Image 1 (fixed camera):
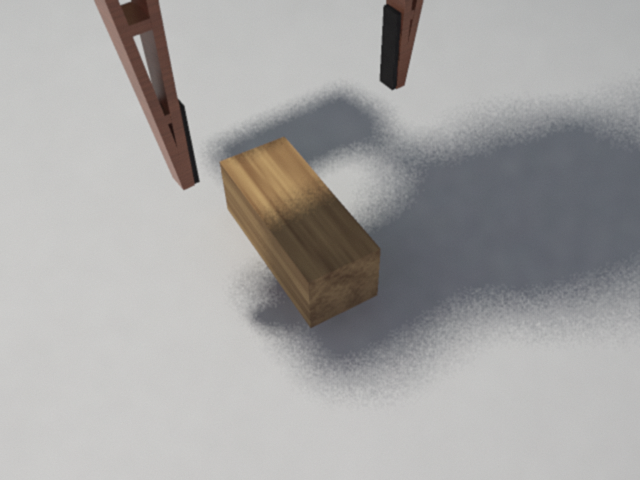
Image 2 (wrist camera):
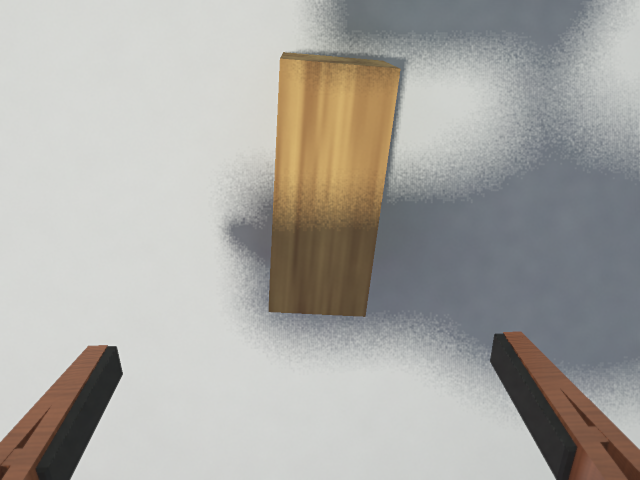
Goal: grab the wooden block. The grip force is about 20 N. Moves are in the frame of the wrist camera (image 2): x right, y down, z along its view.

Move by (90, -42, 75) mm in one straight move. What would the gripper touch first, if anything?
The wooden block
